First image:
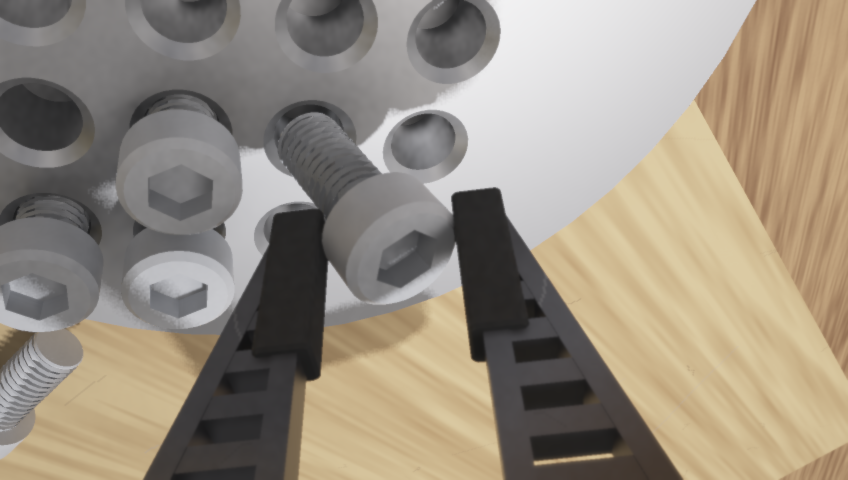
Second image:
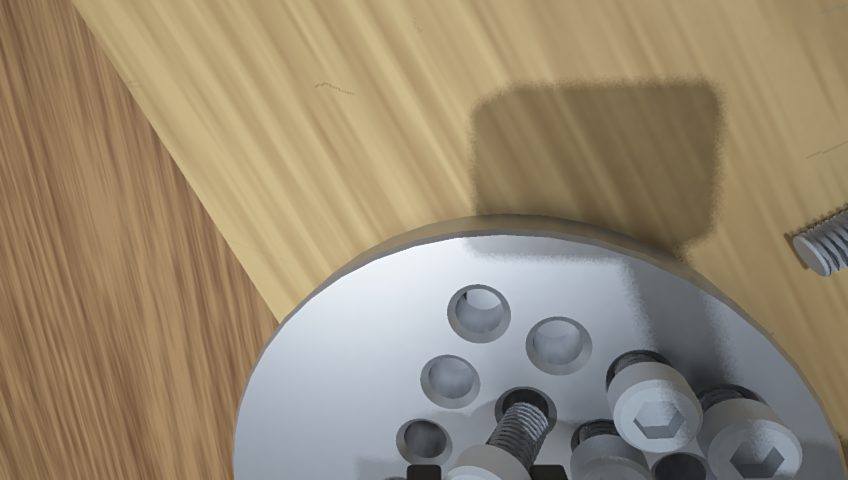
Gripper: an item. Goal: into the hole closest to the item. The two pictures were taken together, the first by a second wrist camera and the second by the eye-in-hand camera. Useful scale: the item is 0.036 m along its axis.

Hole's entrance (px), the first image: (310, 141)
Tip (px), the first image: (307, 141)
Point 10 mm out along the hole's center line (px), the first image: (317, 173)
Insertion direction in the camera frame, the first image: [-0.23, -0.64, 0.73]
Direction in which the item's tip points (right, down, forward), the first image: [-0.51, -0.57, 0.65]
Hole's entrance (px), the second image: (525, 413)
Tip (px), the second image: (526, 422)
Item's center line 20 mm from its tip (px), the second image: (502, 466)
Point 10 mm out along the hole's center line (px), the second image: (525, 437)
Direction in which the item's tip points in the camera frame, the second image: [0.46, -0.19, 0.87]
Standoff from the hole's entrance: 1.7 mm
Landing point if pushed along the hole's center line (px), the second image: (526, 418)
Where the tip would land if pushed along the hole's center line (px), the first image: (306, 135)

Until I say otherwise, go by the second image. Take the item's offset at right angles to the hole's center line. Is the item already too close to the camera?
No

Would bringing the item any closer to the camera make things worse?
No

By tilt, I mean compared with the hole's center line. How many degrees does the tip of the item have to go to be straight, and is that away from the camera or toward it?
3.4°, toward the camera

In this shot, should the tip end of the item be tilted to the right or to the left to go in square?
It should be tilted to the left.

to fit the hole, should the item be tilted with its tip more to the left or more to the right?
left

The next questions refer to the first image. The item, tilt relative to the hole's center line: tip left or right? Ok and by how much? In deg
Left, 17.0°

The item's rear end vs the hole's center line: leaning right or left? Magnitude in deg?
Right, 17.0°
